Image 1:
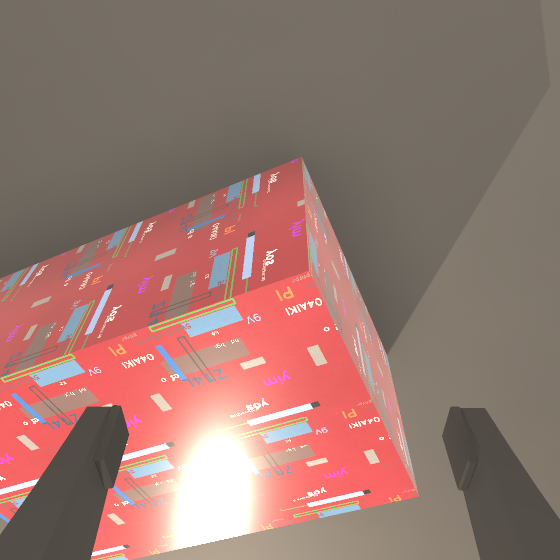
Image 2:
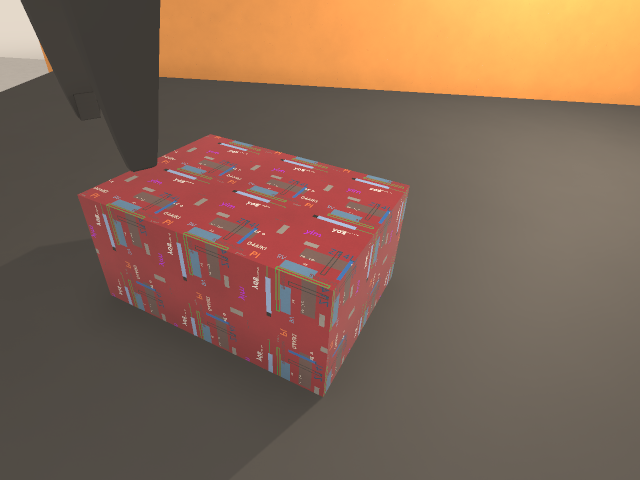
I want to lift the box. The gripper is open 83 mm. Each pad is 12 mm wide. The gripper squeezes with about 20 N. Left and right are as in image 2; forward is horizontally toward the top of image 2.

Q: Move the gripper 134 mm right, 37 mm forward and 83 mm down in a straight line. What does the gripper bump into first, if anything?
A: The box
